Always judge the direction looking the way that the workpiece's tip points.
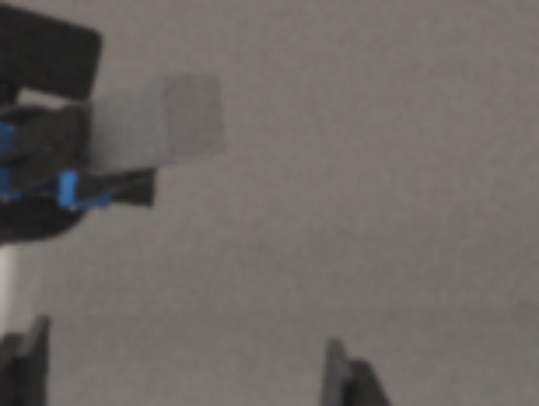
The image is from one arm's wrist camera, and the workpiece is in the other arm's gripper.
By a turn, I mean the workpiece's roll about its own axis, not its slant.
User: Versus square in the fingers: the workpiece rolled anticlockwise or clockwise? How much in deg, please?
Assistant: Clockwise, 11 degrees
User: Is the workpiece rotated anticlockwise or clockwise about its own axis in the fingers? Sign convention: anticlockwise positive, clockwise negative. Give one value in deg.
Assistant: -11
